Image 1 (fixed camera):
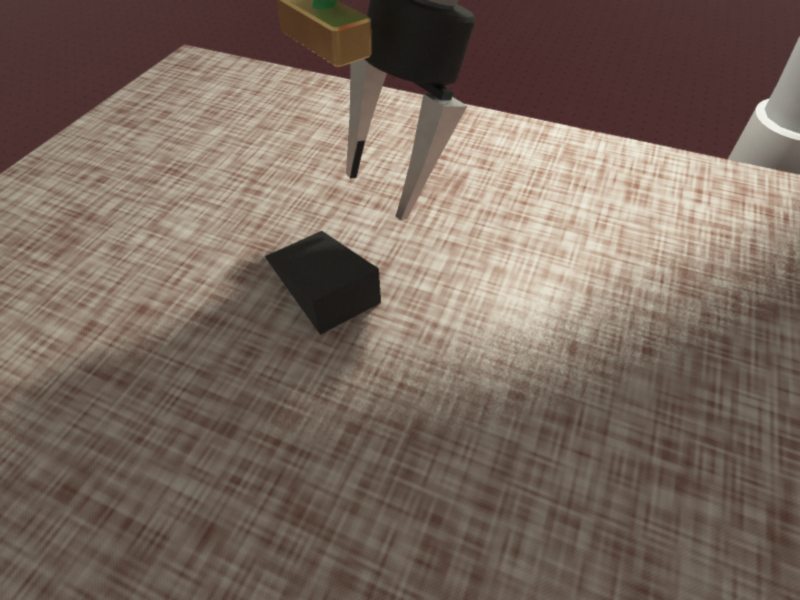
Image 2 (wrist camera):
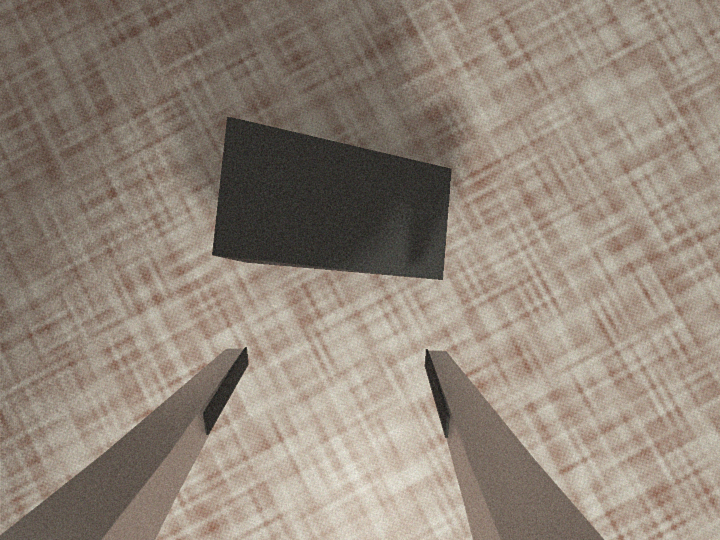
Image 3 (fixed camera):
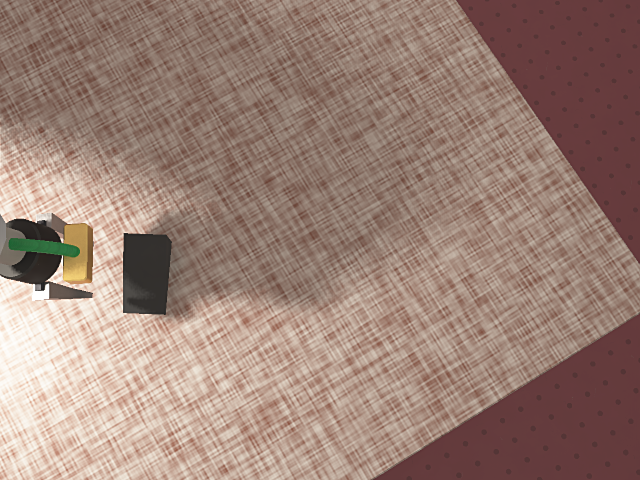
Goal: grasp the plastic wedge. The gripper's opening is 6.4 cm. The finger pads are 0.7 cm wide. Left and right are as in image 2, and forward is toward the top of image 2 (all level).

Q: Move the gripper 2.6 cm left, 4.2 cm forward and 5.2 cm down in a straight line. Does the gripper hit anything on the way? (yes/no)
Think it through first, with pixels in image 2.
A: Path of the gripper's tip: (336, 356) to (294, 254)
Height above the table: 6.2 cm to 1.0 cm
After 6.0 cm, a finger hits the plastic wedge at (365, 271).
Answer: yes
